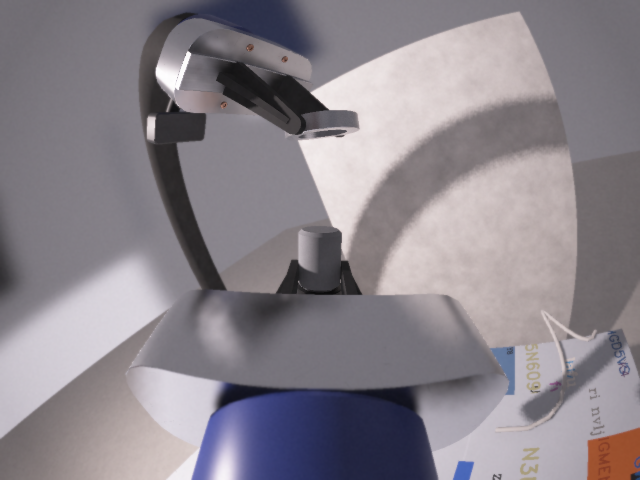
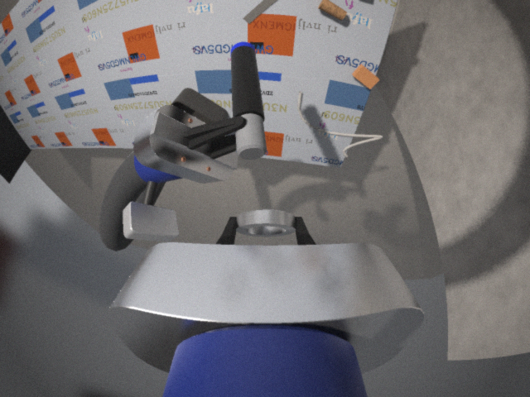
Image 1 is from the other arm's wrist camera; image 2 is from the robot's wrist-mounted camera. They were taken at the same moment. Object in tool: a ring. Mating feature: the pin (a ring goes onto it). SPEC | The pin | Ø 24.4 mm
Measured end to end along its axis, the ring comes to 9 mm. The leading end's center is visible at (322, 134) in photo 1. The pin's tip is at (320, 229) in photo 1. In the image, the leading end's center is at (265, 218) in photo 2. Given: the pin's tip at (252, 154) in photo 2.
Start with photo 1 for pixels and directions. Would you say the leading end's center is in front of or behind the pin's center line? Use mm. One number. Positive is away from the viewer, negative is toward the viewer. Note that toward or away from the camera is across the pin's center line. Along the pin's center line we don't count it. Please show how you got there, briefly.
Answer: Photo 1: leading end at (322, 134), pin at (320, 229)
Photo 2: leading end at (265, 218), pin at (252, 154)
Let g be the gap along the axis, d the offset away from photo 1's camera, and s the offset to the right in photo 1
s ≈ 0.3 mm
In photo 1 it looks 53.6 mm out along the axis: 0.98 g + 0.2 d = 53.6
In photo 2 it looks 5.2 mm across the axis (right is positive): 0.85 d + 0.53 s = 5.2
Solving: g = 53.5 mm, d = 5.9 mm
Answer: 5.9

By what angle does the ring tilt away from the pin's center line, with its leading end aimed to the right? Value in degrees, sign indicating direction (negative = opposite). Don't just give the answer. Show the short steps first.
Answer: Leading end at (322, 134)
10 mm back along its center line: (320, 117)
If it were straight, that would be at (323, 117)
The difference has a component of 2.7 px to the left
At about 1.78 px/mm, that's 2.7 / 1.78 = 1.5 mm
Its rear end leans asin(1.5 / 10) = 9° that way, so its leading end points to the right
Answer: 9

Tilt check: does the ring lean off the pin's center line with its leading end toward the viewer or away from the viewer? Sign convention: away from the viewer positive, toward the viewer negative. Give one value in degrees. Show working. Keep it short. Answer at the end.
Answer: If it were straight, the ring would be seen about 100° from end-on
It's seen about 97° from end-on
Its rear end leans 100 - 97 = 3° toward the viewer, so its leading end points away from the viewer
Answer: 3
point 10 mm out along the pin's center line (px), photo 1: (320, 211)
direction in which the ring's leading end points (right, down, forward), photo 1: [0.13, 0.95, 0.27]
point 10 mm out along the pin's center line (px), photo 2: (253, 165)
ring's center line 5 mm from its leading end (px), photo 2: (265, 225)
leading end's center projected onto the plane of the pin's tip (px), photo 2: (258, 151)
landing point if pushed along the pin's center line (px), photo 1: (320, 227)

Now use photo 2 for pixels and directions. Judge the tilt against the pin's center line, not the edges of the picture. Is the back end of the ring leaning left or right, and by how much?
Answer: Left, 6°

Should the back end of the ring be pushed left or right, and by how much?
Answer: Right, 6°
